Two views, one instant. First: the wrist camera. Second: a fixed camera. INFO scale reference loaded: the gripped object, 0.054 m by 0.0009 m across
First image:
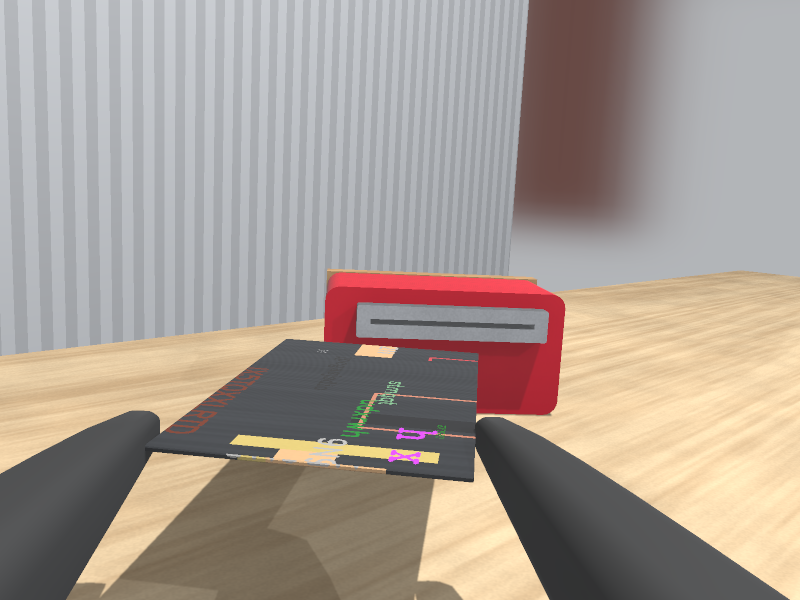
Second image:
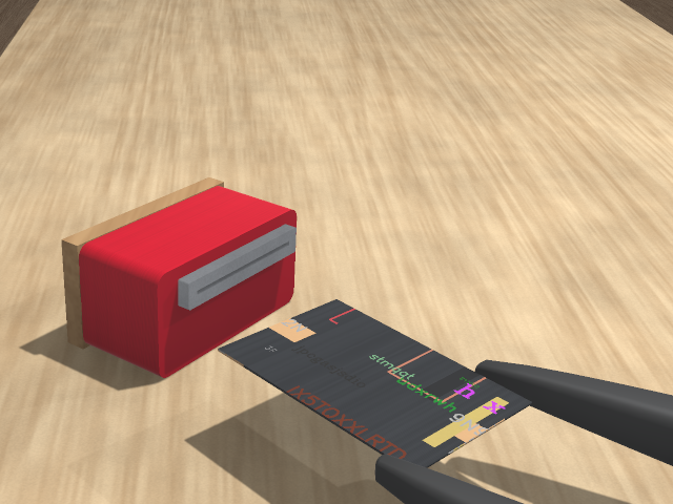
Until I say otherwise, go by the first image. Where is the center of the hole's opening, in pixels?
x=453, y=324

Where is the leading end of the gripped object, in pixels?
x=381, y=347

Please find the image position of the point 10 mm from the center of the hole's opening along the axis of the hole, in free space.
x=458, y=330

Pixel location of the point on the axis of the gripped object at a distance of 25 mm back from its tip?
x=366, y=369

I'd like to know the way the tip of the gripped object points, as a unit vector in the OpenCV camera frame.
[0.12, -0.15, 0.98]

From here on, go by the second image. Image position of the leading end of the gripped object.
x=279, y=323

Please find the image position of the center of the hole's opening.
x=245, y=266

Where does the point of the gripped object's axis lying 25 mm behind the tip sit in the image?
x=330, y=352

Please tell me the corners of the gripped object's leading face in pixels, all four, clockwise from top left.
x=220, y=346, x=333, y=299, x=333, y=302, x=220, y=349

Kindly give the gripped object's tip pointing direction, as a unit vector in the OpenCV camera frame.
[-0.71, -0.34, 0.62]

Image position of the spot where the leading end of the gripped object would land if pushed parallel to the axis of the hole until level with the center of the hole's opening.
x=200, y=292

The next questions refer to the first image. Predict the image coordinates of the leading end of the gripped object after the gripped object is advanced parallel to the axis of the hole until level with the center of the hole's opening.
x=375, y=323

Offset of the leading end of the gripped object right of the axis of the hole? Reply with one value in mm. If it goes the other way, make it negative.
-25.9

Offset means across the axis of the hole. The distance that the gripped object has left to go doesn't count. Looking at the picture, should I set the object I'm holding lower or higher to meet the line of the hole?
lower

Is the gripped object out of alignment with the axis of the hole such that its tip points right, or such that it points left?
Right

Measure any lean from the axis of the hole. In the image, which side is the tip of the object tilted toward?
Right

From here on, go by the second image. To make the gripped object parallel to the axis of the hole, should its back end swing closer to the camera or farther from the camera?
Farther

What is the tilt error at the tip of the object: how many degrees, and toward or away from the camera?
9° away from the camera

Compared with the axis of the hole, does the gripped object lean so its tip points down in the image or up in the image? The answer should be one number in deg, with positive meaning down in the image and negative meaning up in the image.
-6

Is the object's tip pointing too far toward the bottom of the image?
No
